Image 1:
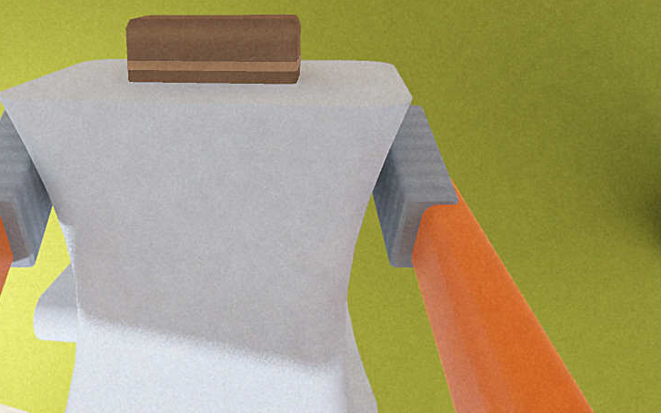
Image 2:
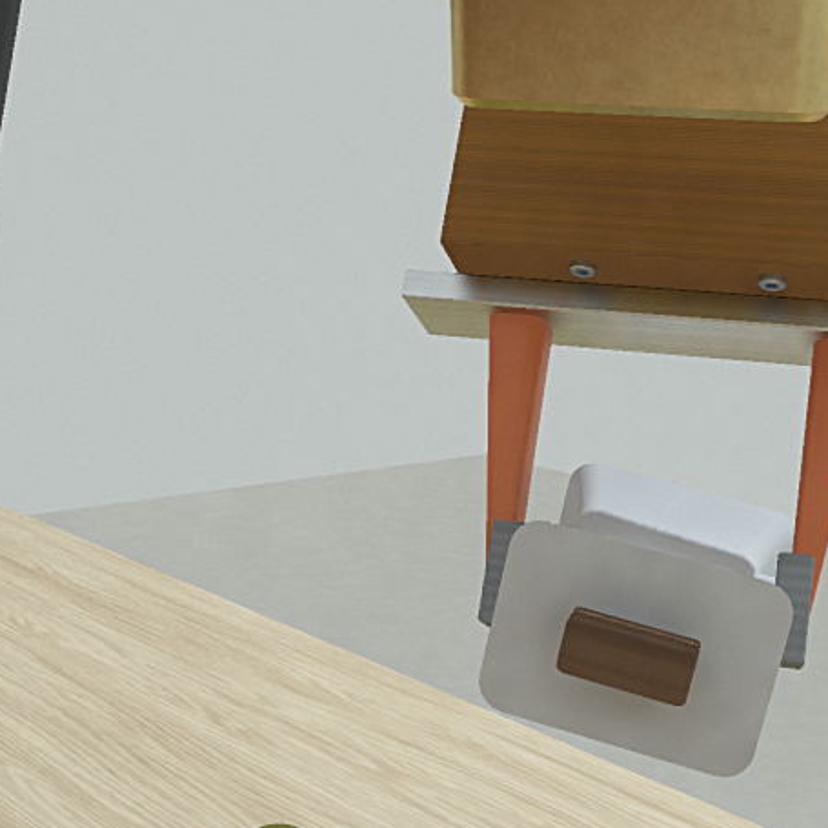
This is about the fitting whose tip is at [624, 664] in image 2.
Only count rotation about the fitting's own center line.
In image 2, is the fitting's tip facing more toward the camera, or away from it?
Toward
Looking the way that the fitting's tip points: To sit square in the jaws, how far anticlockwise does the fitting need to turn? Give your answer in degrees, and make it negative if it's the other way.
-9.3
